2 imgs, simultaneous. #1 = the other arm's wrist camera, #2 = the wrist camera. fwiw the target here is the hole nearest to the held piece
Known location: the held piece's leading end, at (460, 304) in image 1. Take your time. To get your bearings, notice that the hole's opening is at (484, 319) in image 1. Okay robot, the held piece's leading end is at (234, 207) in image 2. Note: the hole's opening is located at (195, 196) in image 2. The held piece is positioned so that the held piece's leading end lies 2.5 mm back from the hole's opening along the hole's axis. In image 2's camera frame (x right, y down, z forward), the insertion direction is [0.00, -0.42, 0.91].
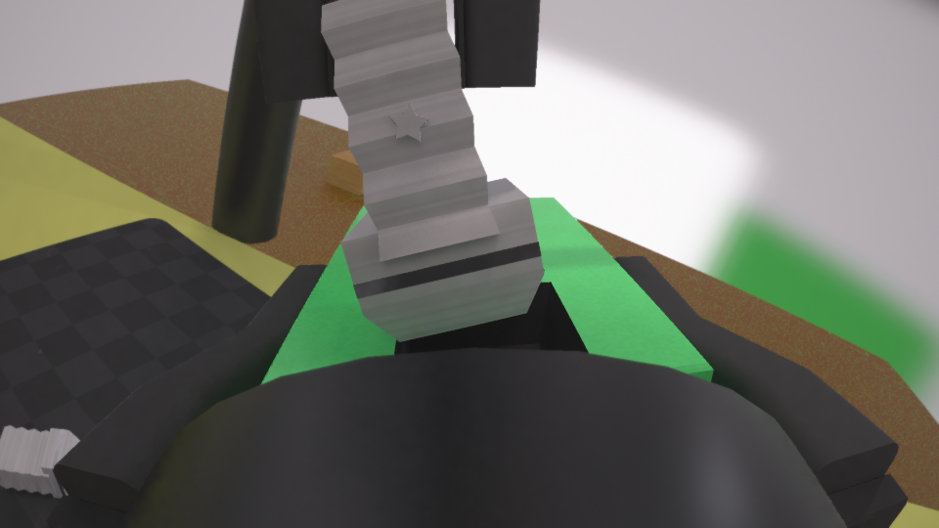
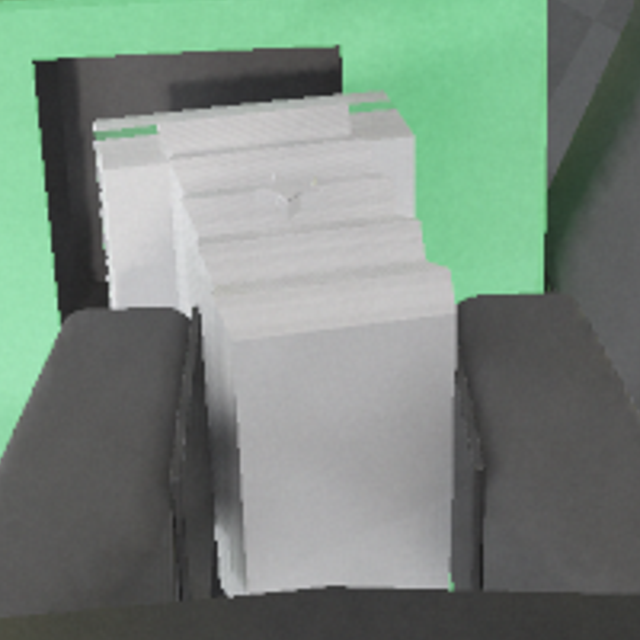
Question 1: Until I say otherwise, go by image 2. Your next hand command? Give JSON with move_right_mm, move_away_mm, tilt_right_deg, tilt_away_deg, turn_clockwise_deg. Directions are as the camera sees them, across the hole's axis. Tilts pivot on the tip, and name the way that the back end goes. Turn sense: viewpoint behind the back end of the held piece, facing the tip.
{"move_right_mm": -3.5, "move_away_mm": 0.5, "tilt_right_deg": -12, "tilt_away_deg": -3, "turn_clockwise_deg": 0}

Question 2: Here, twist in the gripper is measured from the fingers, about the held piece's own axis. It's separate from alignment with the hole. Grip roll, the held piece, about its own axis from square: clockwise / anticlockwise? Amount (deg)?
clockwise, 0.5°
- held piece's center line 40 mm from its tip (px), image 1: (394, 35)
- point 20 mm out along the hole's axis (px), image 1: (481, 187)
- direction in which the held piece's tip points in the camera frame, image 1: [0.22, 0.93, 0.28]
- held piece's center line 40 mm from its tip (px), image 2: (337, 471)
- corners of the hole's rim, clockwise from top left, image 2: (32, 59), (341, 45), (349, 327), (61, 338)
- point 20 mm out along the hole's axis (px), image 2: (180, 290)
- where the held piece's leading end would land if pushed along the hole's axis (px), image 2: (235, 197)
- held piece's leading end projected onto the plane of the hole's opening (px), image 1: (461, 319)
